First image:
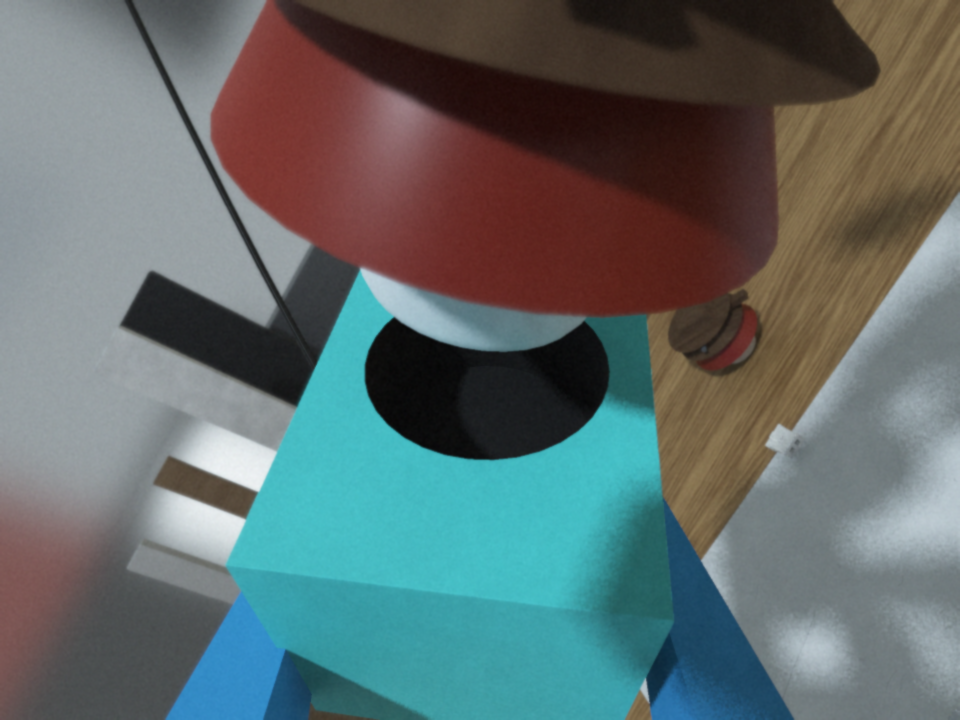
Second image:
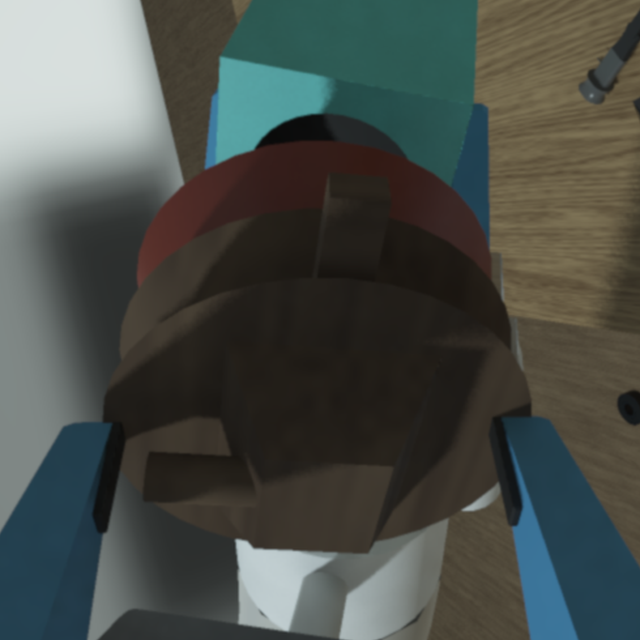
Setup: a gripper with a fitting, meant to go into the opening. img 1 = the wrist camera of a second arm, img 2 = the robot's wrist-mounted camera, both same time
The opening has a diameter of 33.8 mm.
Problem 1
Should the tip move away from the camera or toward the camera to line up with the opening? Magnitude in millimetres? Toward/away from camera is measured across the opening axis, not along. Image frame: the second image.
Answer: 1.6 mm away
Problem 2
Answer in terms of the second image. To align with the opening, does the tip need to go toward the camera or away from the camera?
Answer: Away
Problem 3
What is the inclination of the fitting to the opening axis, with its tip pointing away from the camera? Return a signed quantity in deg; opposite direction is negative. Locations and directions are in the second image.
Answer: 3
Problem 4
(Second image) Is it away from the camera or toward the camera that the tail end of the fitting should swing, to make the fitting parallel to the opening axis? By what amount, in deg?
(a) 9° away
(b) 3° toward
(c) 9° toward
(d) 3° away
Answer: d
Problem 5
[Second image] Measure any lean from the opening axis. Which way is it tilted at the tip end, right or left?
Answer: left
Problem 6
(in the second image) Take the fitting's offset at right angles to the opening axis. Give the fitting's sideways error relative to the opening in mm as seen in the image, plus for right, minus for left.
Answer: -1.4 mm
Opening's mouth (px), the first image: (486, 361)
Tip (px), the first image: (478, 273)
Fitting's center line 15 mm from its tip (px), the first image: (501, 162)
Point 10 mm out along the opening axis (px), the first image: (486, 305)
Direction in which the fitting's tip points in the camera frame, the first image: [-0.17, 0.71, 0.68]
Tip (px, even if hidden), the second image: (314, 223)
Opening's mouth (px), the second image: (331, 188)
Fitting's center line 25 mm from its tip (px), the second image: (316, 321)
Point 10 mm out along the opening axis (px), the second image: (322, 219)
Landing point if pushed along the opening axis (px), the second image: (326, 180)
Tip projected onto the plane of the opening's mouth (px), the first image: (479, 351)
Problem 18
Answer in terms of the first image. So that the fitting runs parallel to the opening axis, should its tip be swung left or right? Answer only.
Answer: Right
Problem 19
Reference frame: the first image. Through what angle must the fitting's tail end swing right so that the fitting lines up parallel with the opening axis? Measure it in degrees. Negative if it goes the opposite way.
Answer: -11
